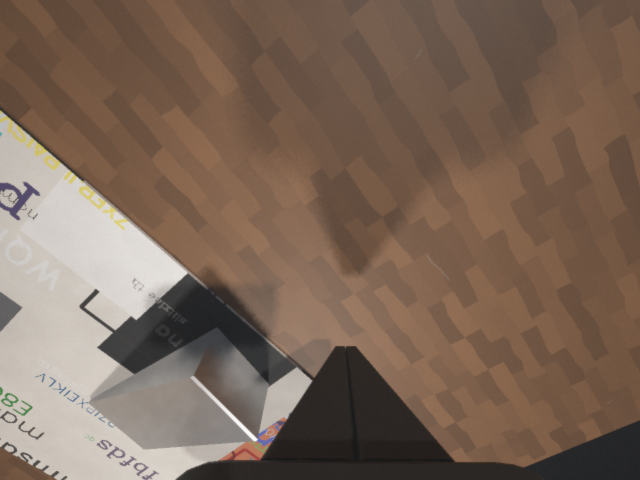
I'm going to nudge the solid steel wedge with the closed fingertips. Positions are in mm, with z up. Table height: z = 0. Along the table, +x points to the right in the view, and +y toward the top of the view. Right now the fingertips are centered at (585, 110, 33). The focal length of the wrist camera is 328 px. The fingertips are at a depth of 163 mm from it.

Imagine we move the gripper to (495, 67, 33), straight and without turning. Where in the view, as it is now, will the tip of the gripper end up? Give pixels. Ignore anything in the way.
(179, 417)

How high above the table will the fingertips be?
33 mm

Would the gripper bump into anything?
Yes
